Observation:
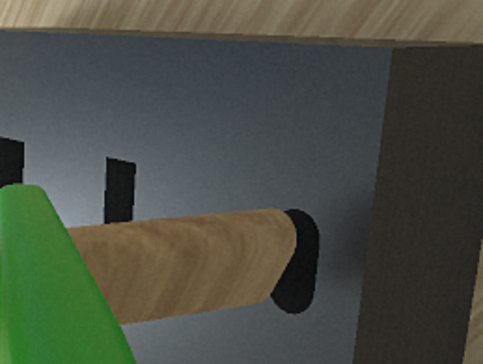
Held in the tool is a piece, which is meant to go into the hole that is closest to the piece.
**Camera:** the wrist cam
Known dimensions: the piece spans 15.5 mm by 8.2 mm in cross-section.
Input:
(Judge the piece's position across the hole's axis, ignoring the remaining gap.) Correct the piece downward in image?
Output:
Yes
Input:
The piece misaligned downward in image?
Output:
No
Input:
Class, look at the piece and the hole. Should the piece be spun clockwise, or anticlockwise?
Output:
anticlockwise
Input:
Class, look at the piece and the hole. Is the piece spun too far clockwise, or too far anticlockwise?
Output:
clockwise
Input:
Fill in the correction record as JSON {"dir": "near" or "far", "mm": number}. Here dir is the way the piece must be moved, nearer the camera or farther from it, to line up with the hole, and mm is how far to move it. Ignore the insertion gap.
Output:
{"dir": "far", "mm": 1.3}
